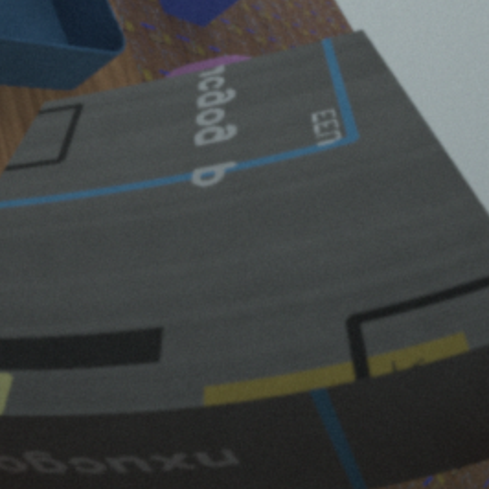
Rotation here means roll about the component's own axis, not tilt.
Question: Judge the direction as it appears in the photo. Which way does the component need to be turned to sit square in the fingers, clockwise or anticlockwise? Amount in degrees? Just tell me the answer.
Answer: clockwise, 16°
